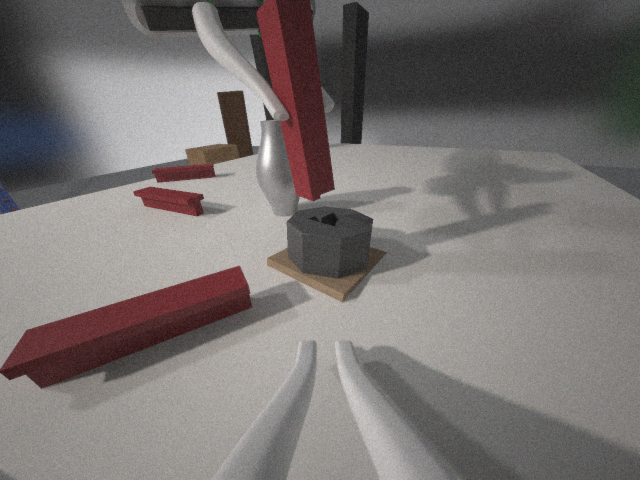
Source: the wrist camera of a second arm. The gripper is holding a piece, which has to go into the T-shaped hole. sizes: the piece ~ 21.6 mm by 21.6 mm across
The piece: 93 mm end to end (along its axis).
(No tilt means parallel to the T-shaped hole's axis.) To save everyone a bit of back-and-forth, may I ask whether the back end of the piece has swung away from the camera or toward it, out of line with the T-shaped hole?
Toward
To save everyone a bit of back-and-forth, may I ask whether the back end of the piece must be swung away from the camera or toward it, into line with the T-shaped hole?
Away
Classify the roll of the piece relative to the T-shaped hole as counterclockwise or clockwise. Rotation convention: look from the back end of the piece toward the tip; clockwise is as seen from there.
Clockwise
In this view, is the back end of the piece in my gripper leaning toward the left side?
Yes
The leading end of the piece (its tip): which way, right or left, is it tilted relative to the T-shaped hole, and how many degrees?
Right, 11°
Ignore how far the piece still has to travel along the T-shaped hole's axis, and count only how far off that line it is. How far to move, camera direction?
10 mm away from the camera.
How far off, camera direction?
10 mm too close to the camera.
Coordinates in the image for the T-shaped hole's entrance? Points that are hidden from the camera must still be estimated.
[331, 218]
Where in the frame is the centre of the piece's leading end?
[317, 193]
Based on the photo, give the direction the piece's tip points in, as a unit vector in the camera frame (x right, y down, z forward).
[0.16, 0.86, 0.48]
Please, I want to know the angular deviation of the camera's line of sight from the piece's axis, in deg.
73°
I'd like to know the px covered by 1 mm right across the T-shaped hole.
1.3
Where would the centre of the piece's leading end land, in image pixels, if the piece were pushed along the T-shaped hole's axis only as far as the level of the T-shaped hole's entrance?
[317, 222]
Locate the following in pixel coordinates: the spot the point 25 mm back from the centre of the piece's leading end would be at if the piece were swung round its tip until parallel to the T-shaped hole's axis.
[318, 153]
